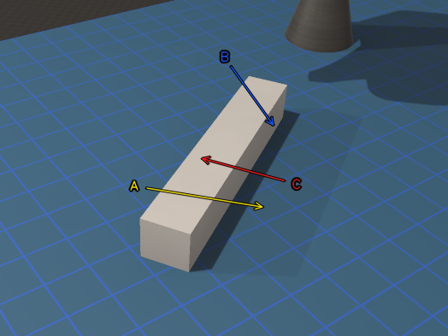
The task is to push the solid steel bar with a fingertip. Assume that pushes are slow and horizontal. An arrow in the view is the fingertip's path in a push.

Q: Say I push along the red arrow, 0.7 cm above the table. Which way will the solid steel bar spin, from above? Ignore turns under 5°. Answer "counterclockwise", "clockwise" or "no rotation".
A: counterclockwise
